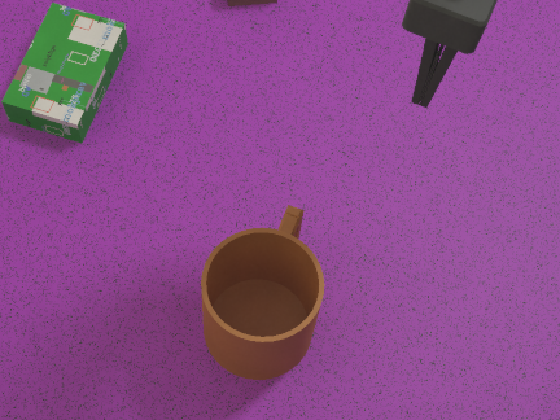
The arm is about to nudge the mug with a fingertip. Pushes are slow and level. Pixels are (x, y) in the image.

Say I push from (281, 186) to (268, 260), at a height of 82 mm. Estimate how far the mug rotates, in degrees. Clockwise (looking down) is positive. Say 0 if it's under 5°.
0
